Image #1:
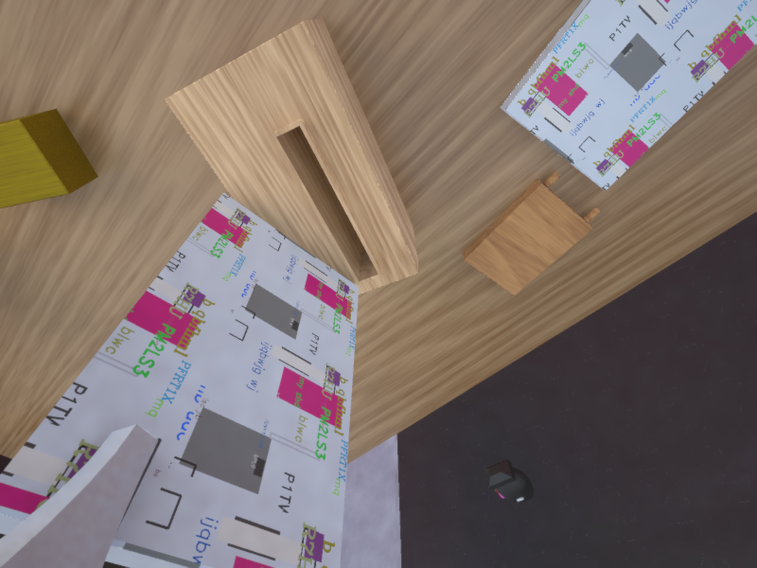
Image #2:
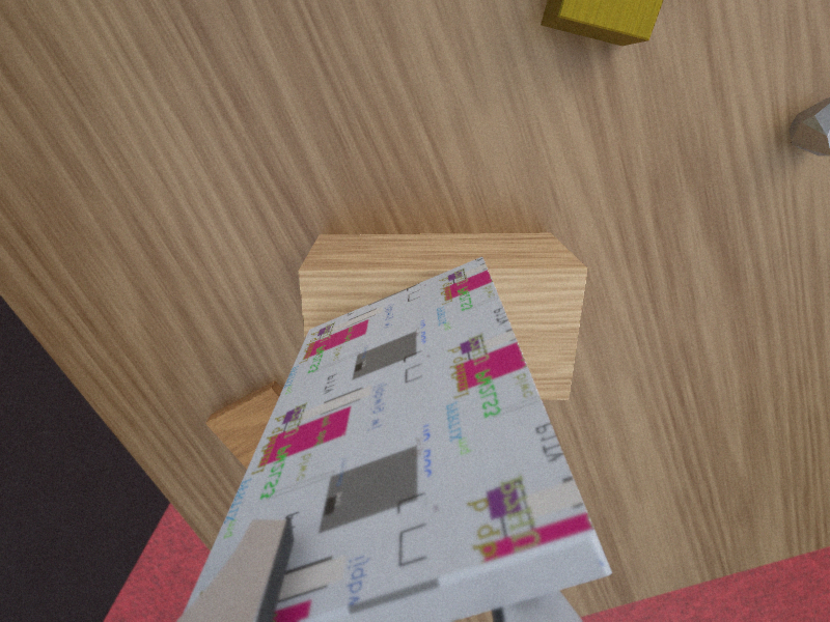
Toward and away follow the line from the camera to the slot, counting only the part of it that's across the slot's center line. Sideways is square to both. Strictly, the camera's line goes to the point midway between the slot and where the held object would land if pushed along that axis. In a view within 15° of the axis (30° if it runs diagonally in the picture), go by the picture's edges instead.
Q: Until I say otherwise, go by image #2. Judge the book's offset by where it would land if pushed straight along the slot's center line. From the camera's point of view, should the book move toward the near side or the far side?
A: Toward the far side.

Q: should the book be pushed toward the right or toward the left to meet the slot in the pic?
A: toward the right

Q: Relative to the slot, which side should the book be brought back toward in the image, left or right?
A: Right

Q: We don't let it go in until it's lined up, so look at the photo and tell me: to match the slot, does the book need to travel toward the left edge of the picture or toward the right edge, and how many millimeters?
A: Toward the right edge, 7.8 mm

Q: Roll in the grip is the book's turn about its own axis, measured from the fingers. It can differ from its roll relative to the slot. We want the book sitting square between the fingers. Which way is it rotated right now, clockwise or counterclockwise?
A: Right now it's rotated counterclockwise, by 24.2°.

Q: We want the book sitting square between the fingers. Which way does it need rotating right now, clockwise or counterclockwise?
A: It needs rotating clockwise, by 24.2°.

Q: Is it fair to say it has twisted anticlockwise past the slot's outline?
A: Yes
